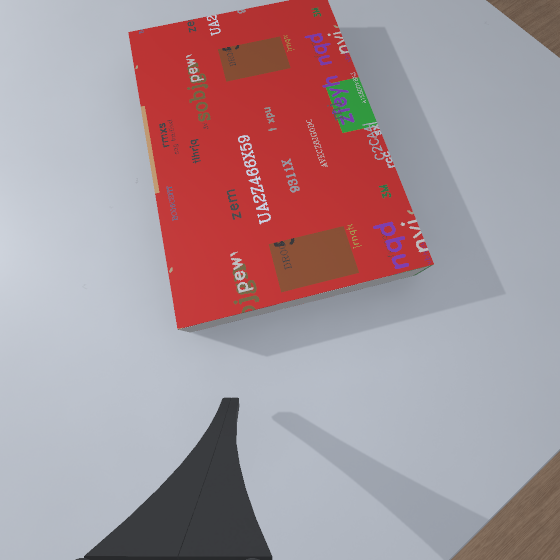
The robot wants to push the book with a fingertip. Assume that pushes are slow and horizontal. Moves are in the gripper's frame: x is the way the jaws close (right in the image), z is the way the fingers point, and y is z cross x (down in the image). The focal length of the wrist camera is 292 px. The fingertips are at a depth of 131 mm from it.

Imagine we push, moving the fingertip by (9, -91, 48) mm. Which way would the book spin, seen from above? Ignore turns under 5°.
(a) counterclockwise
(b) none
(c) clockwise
b

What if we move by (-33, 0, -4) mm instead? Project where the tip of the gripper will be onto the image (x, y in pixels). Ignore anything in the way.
(154, 406)

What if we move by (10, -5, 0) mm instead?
(252, 391)

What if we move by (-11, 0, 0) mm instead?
(207, 400)

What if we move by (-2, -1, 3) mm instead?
(228, 395)
